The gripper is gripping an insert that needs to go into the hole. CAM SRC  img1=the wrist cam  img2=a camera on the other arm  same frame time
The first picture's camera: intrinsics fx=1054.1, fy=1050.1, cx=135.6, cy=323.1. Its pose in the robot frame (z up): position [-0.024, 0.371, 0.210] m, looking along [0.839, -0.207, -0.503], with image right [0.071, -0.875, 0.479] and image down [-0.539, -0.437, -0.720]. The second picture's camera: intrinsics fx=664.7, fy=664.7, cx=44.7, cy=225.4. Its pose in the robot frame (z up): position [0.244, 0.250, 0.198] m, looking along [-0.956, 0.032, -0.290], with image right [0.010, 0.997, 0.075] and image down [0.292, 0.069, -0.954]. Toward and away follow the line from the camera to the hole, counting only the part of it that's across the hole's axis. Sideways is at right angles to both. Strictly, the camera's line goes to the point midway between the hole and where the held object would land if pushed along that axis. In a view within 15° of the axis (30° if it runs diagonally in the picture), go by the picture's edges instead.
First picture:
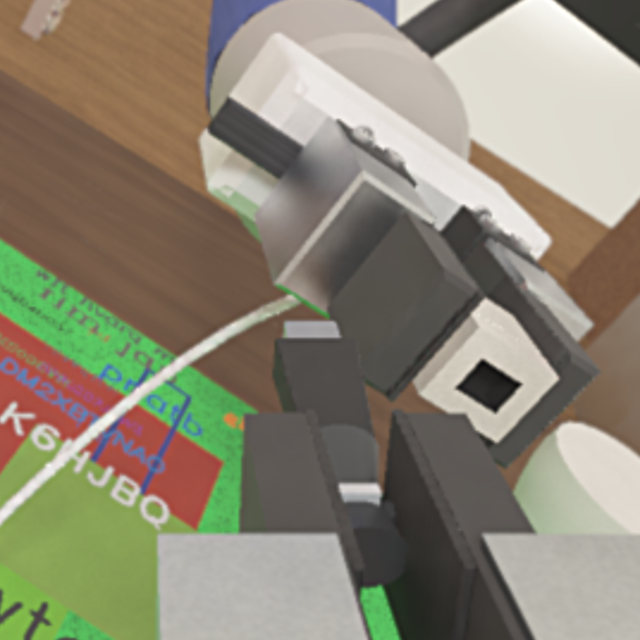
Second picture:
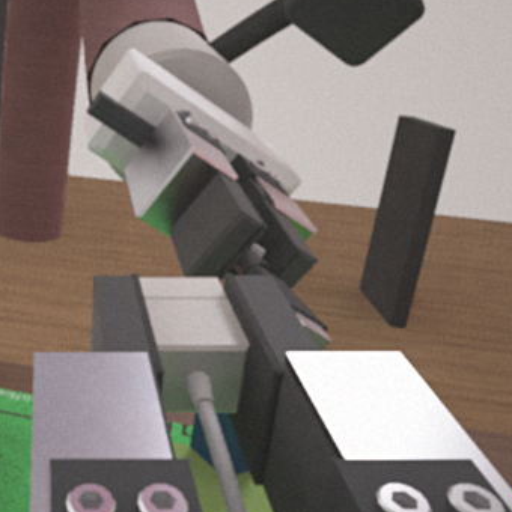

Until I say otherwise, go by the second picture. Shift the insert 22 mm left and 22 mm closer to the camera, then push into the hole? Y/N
No. Swing the insert's rear end 3 degrees right and 3 degrees closer to the camera, pivoting on its tip. Roll it 33 degrees clockwise, as seen from its rear end. Then make that move, and push it straight in.
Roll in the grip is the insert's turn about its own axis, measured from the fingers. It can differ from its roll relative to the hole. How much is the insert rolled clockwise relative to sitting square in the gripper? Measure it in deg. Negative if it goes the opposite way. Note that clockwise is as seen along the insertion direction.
0
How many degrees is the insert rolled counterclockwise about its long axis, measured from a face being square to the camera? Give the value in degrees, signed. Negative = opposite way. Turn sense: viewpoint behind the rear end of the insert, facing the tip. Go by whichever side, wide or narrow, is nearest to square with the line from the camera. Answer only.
-18
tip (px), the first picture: (308, 336)
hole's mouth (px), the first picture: (488, 386)
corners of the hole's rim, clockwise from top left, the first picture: (482, 357), (523, 384), (495, 414), (454, 388)
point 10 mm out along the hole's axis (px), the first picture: (508, 418)
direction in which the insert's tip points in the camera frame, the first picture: [0.02, -0.50, 0.87]
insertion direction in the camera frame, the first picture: [0.00, -0.44, 0.90]
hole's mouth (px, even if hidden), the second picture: (172, 308)
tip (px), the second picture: (309, 343)
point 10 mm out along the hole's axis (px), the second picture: (165, 284)
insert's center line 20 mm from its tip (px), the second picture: (276, 299)
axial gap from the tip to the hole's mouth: 0 mm
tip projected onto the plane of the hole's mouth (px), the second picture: (310, 344)
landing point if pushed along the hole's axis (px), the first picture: (308, 335)
